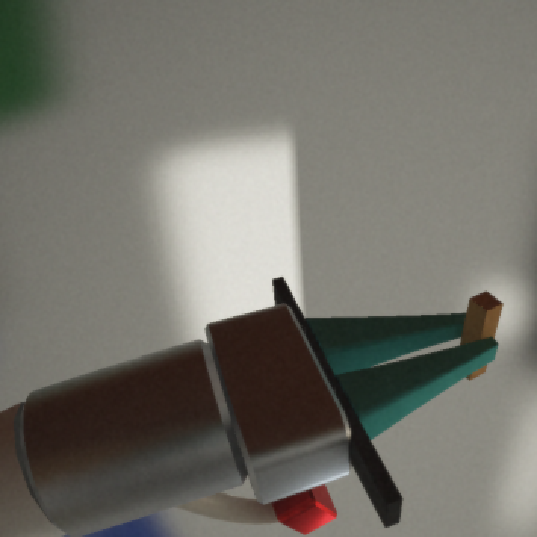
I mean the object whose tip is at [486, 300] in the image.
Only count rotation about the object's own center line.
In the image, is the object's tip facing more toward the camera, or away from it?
toward
